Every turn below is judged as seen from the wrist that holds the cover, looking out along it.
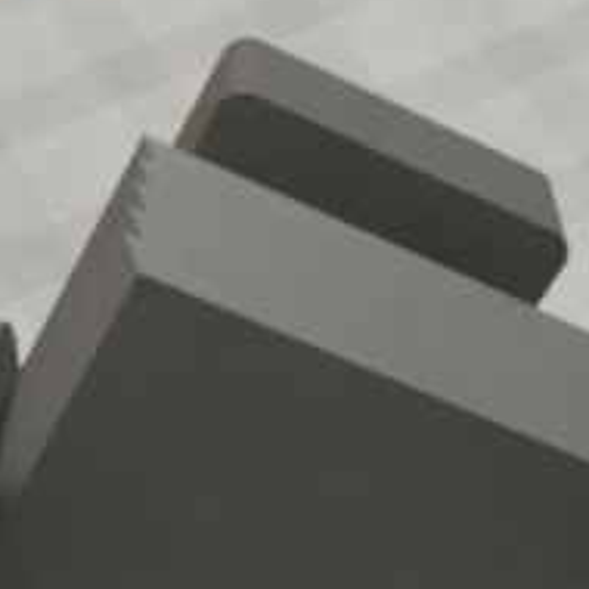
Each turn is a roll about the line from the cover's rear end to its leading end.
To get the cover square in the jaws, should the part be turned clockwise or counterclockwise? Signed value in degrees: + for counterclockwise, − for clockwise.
28
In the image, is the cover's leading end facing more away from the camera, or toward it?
away
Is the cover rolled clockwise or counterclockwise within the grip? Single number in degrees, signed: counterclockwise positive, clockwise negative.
-28
